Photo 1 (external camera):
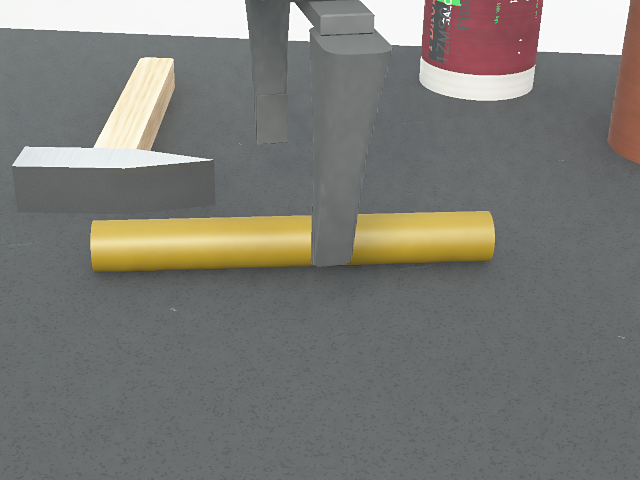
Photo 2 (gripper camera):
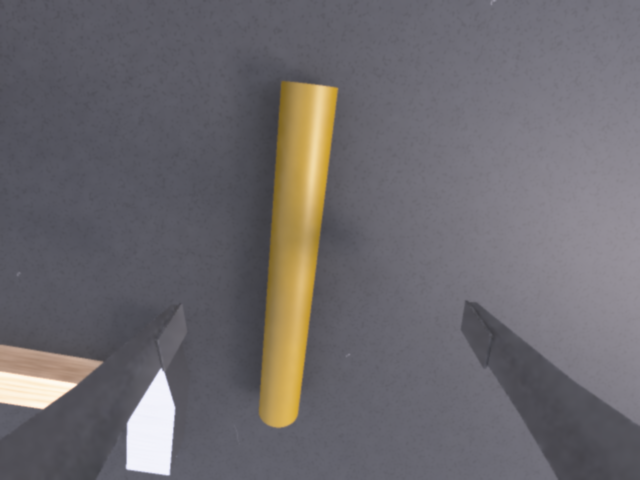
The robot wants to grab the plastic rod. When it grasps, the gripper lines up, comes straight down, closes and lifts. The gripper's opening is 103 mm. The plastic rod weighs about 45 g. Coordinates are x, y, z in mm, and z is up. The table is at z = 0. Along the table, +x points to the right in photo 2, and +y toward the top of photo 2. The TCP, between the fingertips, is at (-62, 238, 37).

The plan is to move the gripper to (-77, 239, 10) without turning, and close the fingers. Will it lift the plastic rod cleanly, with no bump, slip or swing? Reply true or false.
true
